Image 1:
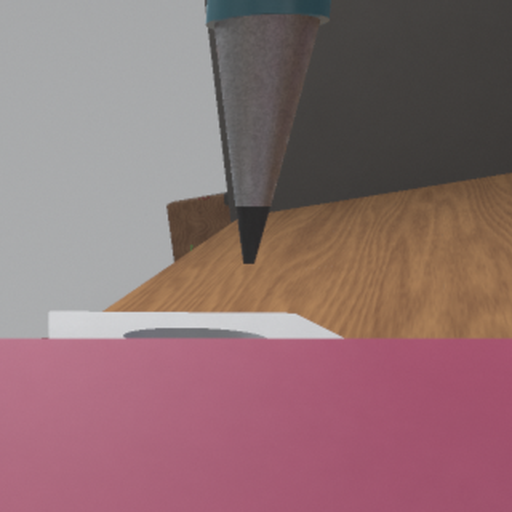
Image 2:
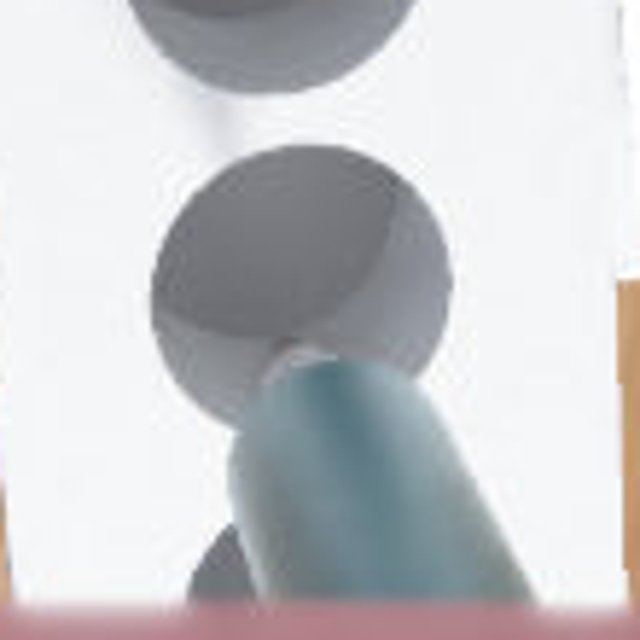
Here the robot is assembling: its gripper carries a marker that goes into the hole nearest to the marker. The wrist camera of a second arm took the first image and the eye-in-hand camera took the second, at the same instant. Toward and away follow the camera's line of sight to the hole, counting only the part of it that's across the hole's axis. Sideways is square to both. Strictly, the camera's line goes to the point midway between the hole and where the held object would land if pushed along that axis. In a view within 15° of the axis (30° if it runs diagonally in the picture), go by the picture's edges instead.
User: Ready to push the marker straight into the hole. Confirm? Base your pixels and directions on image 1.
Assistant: Yes. It's lined up and straight, so slide it straight in.
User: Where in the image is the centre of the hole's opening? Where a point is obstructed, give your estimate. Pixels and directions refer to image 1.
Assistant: [221, 364]
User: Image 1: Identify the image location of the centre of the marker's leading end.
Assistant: [248, 263]
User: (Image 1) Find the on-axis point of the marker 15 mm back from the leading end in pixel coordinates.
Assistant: [259, 118]
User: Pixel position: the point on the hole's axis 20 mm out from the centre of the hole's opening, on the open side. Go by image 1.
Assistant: [234, 179]
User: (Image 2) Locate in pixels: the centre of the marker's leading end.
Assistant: [287, 346]
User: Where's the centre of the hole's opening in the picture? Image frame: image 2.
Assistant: [300, 295]
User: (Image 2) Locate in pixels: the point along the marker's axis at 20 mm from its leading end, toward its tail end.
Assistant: [329, 447]
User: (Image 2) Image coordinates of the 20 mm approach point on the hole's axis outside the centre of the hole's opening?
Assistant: [342, 387]
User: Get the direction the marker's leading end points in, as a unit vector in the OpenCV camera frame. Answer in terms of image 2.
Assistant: [-0.01, -0.45, 0.89]
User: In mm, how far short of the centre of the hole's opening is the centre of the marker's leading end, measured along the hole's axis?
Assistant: 11.2 mm
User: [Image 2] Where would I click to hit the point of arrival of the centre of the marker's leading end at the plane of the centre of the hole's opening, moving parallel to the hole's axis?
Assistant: [266, 297]
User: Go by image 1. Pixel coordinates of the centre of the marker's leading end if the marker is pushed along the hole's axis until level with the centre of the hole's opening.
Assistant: [241, 364]
